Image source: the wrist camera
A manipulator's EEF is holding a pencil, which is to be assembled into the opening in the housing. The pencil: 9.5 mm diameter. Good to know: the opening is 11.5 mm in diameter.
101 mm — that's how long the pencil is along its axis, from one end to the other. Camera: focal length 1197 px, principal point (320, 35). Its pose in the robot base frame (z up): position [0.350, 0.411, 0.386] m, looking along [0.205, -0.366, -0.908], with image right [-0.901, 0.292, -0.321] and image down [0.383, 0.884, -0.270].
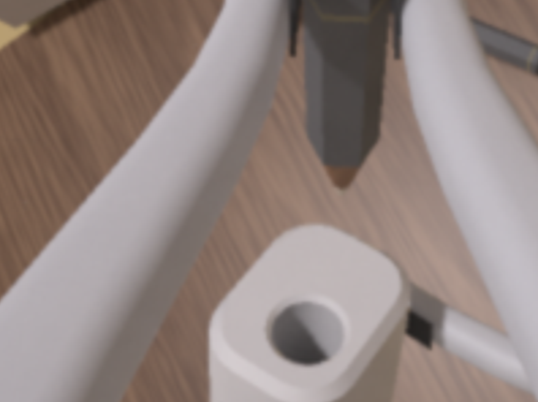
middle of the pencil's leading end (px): (341, 193)
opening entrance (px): (308, 329)
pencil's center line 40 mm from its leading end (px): (345, 50)
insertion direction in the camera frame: [-0.05, 0.73, 0.68]
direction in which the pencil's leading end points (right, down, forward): [0.00, 0.52, 0.85]
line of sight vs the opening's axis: 34°
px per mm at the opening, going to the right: 6.4
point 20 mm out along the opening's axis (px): (314, 250)
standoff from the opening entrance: 28.7 mm
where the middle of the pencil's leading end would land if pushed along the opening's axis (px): (329, 309)
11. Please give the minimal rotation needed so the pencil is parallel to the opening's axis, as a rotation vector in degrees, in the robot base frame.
[14, -8, 4]
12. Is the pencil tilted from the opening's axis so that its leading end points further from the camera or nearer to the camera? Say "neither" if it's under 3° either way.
further
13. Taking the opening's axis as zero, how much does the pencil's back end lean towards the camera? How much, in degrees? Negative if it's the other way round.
+16
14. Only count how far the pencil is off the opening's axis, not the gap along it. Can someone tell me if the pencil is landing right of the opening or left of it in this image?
It's landing right of it.
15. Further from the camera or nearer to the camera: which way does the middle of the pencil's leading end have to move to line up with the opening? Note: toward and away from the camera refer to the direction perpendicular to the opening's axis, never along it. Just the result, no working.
nearer
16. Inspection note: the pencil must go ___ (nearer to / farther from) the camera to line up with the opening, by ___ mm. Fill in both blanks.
Nearer to, 4.0 mm
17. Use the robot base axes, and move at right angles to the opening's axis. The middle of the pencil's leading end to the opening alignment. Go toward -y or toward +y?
+y
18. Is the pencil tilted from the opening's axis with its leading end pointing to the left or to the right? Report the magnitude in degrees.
right, 2°
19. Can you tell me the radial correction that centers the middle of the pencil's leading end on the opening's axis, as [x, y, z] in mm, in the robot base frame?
[3.4, 2.2, 3.0]
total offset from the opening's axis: 5.1 mm
